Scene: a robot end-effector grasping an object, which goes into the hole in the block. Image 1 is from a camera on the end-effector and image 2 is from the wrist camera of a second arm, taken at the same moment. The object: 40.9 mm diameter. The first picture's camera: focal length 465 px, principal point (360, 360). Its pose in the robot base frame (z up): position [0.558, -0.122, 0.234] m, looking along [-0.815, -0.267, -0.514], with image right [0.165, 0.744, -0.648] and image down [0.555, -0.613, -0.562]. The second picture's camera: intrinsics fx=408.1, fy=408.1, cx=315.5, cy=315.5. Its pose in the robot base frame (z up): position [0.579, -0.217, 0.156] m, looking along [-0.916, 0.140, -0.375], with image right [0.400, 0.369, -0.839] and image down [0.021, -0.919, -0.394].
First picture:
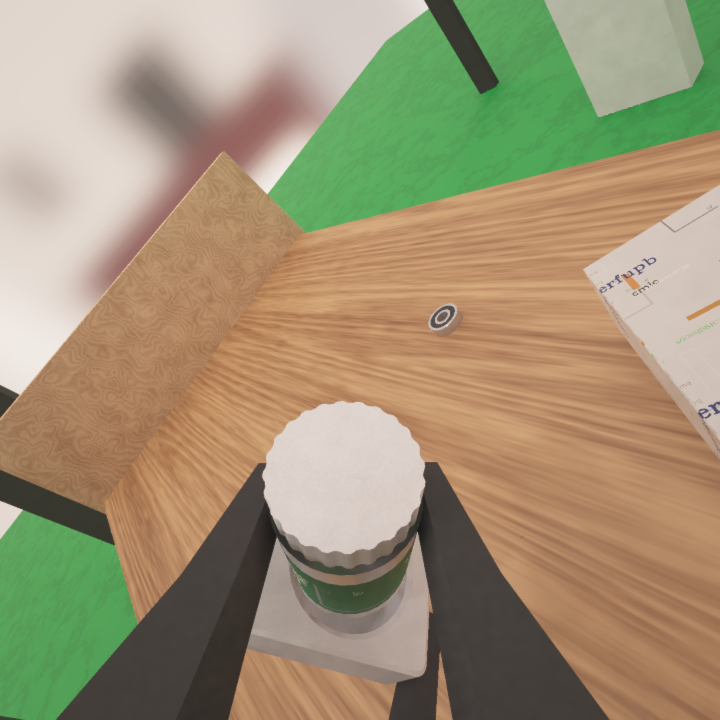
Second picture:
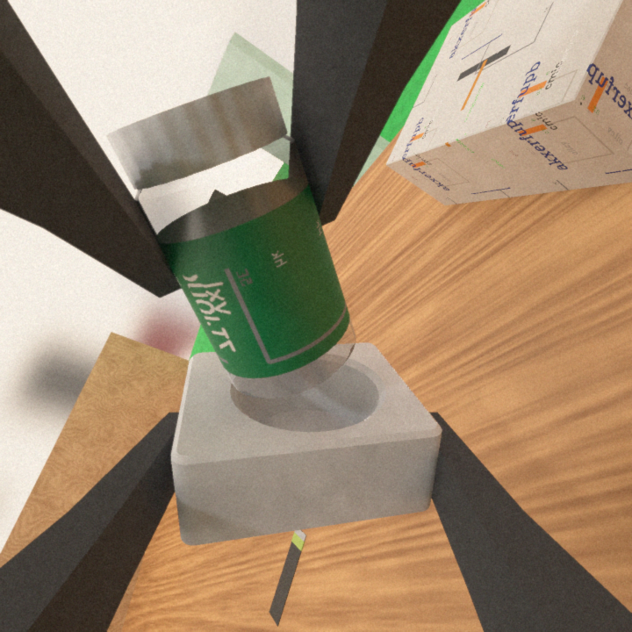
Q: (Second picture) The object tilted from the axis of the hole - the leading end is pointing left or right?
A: Right

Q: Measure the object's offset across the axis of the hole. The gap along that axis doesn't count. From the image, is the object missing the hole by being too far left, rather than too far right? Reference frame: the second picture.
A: Yes

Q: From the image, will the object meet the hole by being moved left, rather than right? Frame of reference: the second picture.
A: No

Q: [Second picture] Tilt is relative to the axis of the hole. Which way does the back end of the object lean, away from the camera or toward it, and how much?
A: Toward the camera, 9 degrees.

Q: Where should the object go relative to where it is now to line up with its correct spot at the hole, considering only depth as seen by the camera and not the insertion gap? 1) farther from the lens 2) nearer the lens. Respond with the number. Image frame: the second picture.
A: 1
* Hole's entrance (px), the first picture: (353, 564)
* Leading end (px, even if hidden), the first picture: (350, 555)
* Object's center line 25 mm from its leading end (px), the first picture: (349, 533)
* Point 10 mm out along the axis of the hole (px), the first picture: (362, 556)
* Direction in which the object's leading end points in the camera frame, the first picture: [0.01, 0.61, 0.79]
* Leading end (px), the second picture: (294, 356)
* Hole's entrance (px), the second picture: (308, 384)
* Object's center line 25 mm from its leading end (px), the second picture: (265, 287)
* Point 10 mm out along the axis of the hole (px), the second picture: (309, 357)
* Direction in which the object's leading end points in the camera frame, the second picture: [0.30, 0.83, 0.48]
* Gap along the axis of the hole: 12 mm
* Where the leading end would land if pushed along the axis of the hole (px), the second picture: (294, 388)
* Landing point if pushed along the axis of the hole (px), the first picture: (340, 564)
